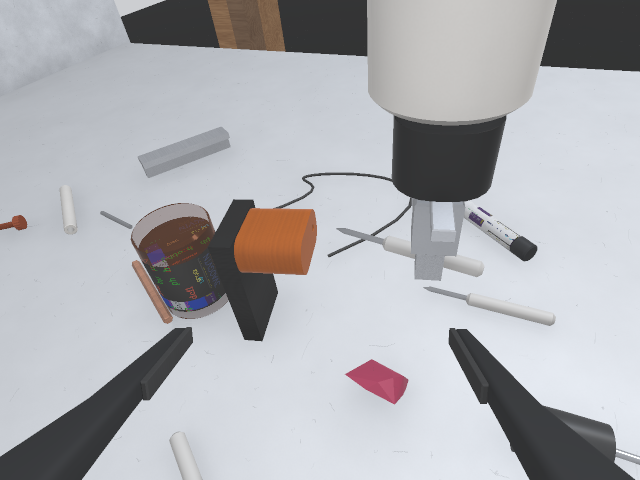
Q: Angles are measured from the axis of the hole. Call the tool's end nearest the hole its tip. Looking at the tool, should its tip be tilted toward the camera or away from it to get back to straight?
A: toward

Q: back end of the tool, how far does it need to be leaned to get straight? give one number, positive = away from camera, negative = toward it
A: +13°

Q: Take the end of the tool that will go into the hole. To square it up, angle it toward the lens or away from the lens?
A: Toward the lens

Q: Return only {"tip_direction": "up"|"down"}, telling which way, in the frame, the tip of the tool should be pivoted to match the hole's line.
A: {"tip_direction": "down"}
